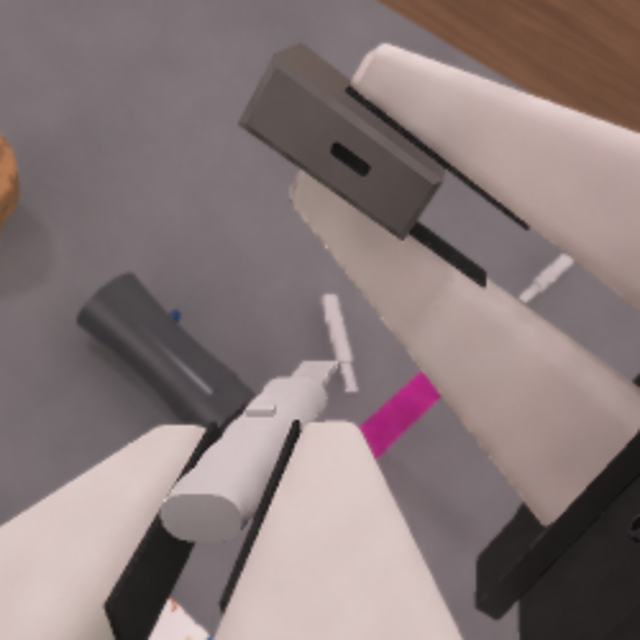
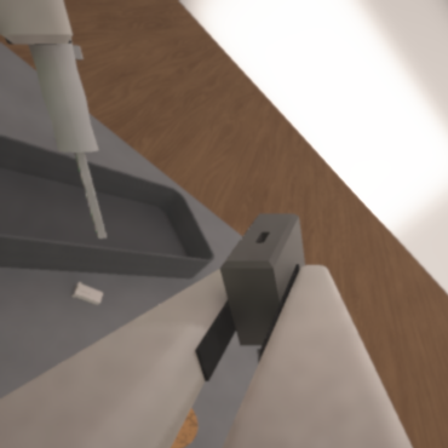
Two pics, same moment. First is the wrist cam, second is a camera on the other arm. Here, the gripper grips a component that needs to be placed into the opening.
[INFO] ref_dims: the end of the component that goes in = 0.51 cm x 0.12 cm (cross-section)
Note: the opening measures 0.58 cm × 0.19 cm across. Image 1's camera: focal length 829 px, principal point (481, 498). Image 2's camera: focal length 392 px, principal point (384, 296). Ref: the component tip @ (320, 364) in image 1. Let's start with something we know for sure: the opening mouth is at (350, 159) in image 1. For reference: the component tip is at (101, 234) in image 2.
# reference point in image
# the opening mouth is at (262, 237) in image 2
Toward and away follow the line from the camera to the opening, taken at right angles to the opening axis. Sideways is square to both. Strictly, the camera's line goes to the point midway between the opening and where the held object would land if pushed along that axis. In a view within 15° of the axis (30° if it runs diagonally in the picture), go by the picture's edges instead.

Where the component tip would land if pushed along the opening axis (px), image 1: (326, 349)

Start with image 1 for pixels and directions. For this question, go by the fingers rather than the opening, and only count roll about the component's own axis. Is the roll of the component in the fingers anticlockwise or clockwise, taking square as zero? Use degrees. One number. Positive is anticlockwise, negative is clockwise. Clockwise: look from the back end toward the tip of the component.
0

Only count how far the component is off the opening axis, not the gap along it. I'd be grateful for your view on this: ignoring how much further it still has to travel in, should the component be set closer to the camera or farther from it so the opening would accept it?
closer
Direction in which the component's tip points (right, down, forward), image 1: [0.05, -0.43, 0.90]
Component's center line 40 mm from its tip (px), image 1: (232, 477)
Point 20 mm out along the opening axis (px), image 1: (327, 194)

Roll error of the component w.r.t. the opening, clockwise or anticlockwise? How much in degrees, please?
Anticlockwise, 38°

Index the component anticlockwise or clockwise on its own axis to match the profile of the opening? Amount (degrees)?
Clockwise, 38°
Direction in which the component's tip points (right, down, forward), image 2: [-0.07, 0.89, 0.45]

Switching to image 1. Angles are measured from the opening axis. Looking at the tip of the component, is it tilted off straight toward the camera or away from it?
Away

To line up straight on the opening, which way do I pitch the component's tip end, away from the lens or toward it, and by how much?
Toward the lens, 4°
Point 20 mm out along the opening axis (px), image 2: (244, 137)
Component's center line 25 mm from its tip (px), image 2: (58, 75)

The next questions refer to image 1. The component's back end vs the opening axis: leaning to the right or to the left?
Left
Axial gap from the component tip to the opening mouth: 5.7 mm
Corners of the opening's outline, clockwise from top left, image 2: (261, 231), (270, 231), (263, 243), (254, 243)
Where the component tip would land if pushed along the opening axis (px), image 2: (113, 262)
